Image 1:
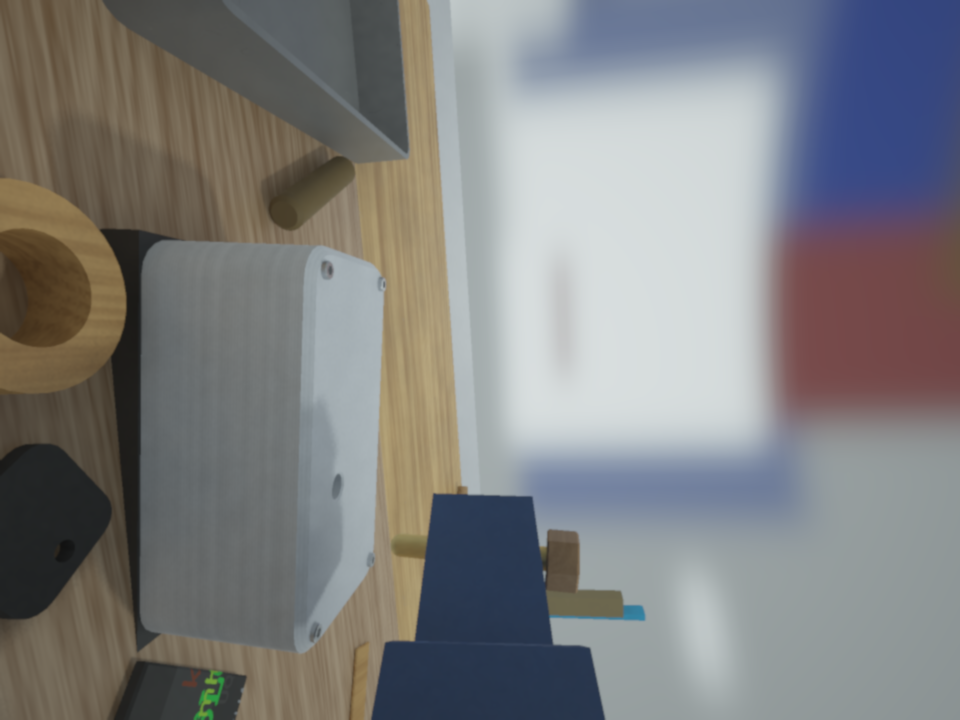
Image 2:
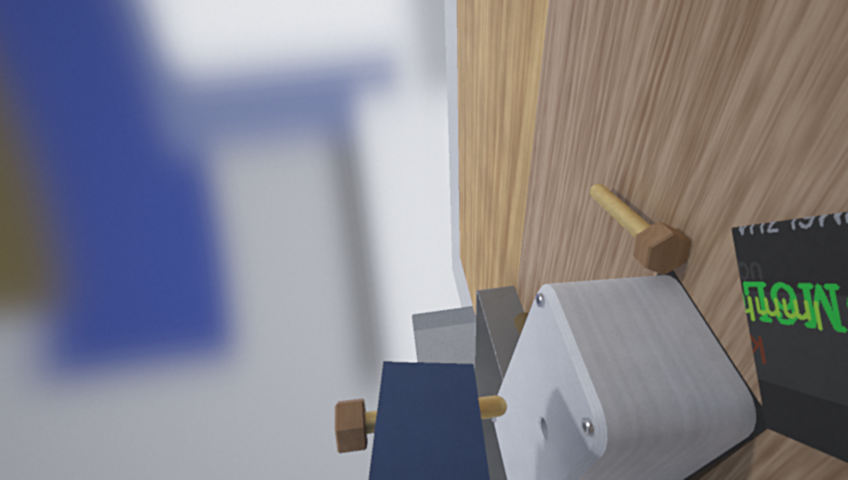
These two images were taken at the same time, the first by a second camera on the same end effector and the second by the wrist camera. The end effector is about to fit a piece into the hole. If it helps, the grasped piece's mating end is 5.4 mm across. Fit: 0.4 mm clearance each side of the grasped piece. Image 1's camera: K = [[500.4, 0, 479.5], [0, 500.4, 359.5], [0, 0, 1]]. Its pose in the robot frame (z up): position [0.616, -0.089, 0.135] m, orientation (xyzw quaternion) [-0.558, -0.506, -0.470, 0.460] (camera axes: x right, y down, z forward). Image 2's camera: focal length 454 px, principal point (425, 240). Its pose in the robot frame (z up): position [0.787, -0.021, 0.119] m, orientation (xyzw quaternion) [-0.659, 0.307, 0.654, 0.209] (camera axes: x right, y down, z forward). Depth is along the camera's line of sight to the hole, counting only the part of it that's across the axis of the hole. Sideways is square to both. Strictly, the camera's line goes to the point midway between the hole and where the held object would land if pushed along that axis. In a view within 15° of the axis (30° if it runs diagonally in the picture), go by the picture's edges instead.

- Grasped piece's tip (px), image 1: (391, 543)
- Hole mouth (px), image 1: (338, 486)
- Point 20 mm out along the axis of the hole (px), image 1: (419, 494)
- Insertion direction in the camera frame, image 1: [-0.99, -0.06, 0.13]
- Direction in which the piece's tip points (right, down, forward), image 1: [-0.99, -0.04, 0.14]
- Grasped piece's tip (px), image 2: (506, 404)
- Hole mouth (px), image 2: (543, 428)
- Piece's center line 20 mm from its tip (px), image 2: (433, 414)
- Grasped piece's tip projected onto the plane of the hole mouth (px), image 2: (552, 399)
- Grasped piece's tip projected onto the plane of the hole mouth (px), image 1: (340, 538)

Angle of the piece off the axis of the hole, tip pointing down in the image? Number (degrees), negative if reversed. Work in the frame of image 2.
-1

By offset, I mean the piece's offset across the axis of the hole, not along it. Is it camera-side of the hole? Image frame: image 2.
Yes.

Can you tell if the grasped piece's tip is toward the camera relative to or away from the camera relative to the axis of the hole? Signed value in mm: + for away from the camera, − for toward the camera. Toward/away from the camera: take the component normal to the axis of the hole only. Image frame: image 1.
8

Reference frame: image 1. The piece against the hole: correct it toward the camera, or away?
toward the camera
